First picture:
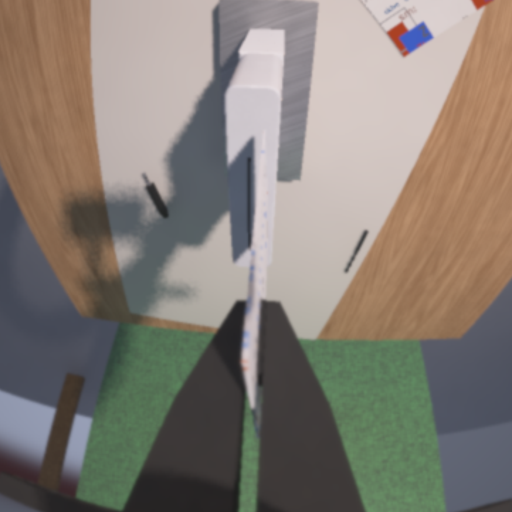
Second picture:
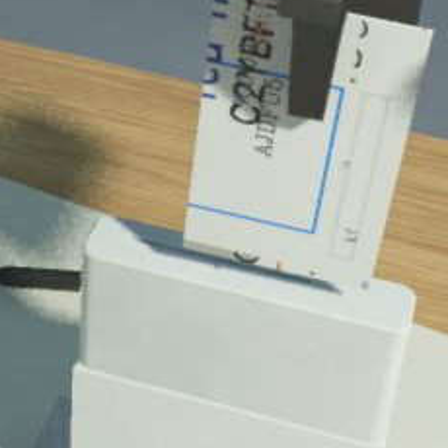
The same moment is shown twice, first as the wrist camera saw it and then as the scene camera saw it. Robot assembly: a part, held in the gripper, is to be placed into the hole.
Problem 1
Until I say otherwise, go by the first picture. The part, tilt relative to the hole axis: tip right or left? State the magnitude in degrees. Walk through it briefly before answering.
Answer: Tip at [266, 191]
50 mm back along its center line: [259, 292]
If it were straight, that would be at [258, 295]
The difference has a component of 1.1 px right
At about 3.42 px/mm, that's 1.1 / 3.42 = 0.3 mm
Its back end leans asin(0.3 / 50) = 0° that way
=> 0°
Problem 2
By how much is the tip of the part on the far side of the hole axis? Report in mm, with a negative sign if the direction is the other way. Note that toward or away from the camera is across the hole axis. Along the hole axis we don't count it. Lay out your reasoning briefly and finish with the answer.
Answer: The first picture: tip at [266, 191], hole at [249, 209]
The second picture: tip at [274, 268], hole at [221, 260]
Let g be the gap along the axis, d the offset away from the first picture's camera, and s the offset to the right in the first picture
s ≈ 6.3 mm
In the first picture it looks -7.9 mm out along the axis: 0.65 g + 0.76 d - 0.02 s = -7.9
In the second picture it looks 15.5 mm across the axis (right is positive): -0.97 d - 0.25 s = 15.5
Solving: g = 8.6 mm, d = -17.6 mm
=> -17.6
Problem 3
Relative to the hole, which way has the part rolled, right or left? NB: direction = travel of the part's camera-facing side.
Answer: Left
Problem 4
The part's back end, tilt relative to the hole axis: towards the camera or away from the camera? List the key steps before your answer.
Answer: Tip at [266, 191]
50 mm back along its center line: [259, 292]
If it were straight, that would be at [258, 295]
The difference has a component of 3.2 px towards the camera
At about 1.98 px/mm, that's 3.2 / 1.98 = 1.6 mm
Its back end leans asin(1.6 / 50) = 2° that way, so its tip points away from the camera
=> Towards
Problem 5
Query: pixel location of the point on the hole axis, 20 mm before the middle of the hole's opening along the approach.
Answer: [245, 241]
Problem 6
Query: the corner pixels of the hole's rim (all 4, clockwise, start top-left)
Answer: [247, 159], [250, 159], [250, 249], [248, 249]
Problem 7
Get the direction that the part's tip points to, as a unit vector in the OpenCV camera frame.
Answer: [0.02, -0.69, 0.72]
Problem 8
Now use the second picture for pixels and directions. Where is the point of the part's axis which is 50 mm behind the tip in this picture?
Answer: [301, 126]
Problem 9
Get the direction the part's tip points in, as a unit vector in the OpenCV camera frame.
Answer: [-0.11, 0.83, 0.55]
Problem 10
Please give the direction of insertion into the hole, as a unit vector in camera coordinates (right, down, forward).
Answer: [-0.08, 0.84, 0.54]
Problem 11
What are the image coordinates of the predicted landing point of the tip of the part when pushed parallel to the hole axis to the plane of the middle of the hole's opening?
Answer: [271, 290]
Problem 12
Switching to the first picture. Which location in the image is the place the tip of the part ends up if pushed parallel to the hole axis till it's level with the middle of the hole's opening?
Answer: [267, 179]
